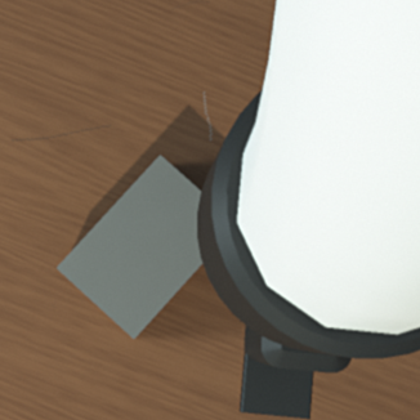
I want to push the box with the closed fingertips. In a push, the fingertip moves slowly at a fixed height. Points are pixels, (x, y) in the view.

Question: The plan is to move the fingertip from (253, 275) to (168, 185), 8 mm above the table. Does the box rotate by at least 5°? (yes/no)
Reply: yes
